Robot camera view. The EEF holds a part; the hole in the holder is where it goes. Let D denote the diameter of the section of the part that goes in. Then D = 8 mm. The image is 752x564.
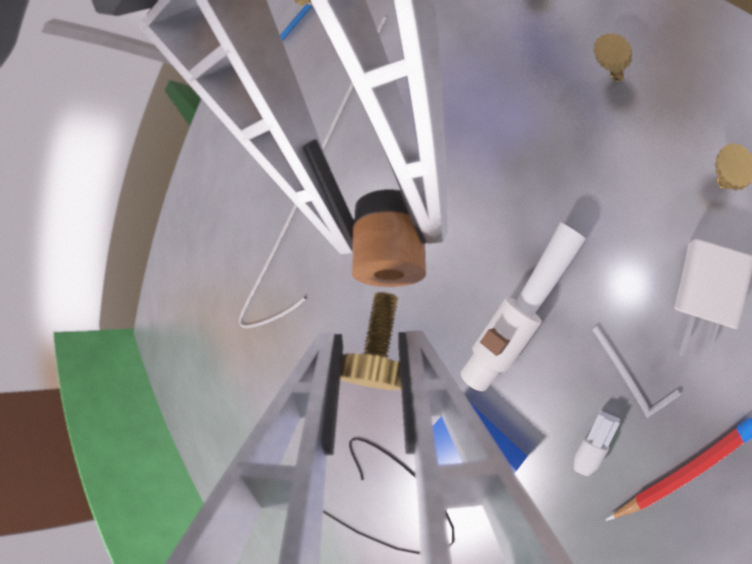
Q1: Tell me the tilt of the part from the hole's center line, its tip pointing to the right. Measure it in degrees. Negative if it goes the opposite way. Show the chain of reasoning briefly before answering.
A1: Tip at [386, 296]
20 mm back along its center line: [374, 359]
If it were straight, that would be at [385, 360]
The difference has a component of 10.9 px to the left
At about 3.4 px/mm, that's 10.9 / 3.4 = 3.2 mm
Its back end leans asin(3.2 / 20) = 9° that way, so its tip points to the right
Answer: +9

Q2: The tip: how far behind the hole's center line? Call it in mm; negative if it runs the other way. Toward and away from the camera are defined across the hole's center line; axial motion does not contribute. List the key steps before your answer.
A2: Tip at [386, 296], hole at [389, 274]
Gap along the axis ≈ 5.7 mm
Pushed straight in, it lands at [386, 278]
Its miss has a component of 3.9 px away from the viewer
Scale that way ≈ 1.14 px/mm
Offset = 3.9 / 1.14 = 3.4 mm
Answer: +3.4

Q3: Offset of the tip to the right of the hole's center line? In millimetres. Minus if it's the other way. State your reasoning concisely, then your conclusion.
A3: Tip at [386, 296], hole at [389, 274]
Gap along the axis ≈ 5.7 mm
Pushed straight in, it lands at [386, 278]
Its miss has a component of 2.6 px to the left
Scale that way ≈ 3.22 px/mm
Offset = 2.6 / 3.22 = 0.8 mm
Answer: -0.8

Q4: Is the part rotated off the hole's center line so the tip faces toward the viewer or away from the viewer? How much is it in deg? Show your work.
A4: Tip at [386, 296]
20 mm back along its center line: [374, 359]
If it were straight, that would be at [385, 360]
The difference has a component of 0.4 px toward the viewer
At about 0.47 px/mm, that's 0.4 / 0.47 = 0.9 mm
Its back end leans asin(0.9 / 20) = 3° that way, so its tip points away from the viewer
Answer: 3 degrees away

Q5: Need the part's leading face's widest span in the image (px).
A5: 25

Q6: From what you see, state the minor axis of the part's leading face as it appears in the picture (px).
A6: 8

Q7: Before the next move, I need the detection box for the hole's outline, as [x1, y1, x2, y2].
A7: [373, 269, 404, 280]

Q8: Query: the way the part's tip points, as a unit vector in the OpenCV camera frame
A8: [0.18, -0.91, 0.37]
